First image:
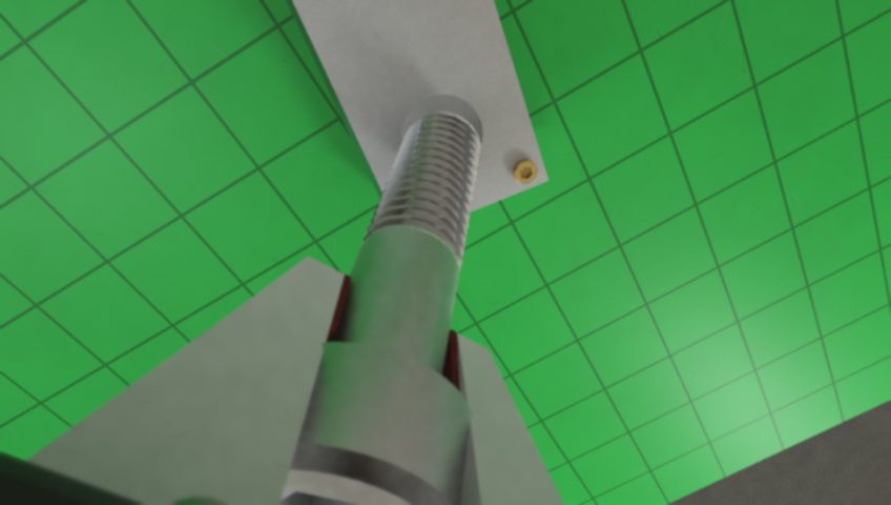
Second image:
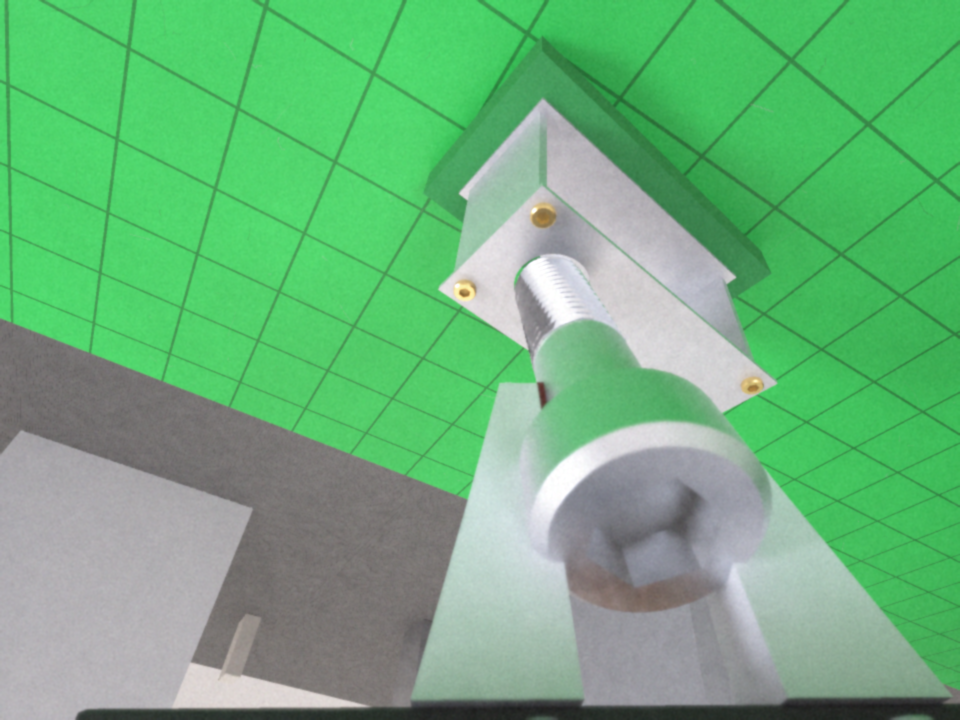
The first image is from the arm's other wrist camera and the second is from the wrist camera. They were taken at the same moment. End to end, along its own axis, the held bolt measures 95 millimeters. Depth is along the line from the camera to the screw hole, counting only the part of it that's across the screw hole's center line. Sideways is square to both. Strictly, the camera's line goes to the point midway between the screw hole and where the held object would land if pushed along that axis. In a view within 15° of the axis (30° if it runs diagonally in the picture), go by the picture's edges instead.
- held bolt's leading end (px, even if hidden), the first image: (443, 145)
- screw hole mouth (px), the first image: (442, 136)
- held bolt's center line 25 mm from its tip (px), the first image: (427, 200)
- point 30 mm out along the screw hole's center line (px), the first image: (459, 173)
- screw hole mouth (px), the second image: (551, 285)
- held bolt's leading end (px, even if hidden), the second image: (549, 289)
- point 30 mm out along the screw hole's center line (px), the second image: (552, 361)
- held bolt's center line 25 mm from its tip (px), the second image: (564, 323)
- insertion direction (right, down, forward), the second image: [0.08, -0.70, 0.71]
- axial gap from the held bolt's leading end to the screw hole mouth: 3 mm
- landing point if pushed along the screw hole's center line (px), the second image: (549, 282)
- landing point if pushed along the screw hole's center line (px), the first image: (441, 141)
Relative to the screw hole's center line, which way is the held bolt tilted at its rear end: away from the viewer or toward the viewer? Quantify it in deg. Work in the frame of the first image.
6.7° away
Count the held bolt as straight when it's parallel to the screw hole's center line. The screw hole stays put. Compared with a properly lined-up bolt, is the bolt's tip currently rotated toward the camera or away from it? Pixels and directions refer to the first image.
The tip is rotated 6.7° toward the camera.
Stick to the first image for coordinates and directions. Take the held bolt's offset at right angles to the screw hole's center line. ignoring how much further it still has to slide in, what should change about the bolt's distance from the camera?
make it closer
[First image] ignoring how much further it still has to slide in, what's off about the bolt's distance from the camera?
it's too far
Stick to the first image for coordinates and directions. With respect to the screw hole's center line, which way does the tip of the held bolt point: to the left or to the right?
right
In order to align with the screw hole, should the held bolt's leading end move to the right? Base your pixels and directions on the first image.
yes
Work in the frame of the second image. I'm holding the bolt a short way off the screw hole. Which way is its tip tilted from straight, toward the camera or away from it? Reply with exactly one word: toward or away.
away
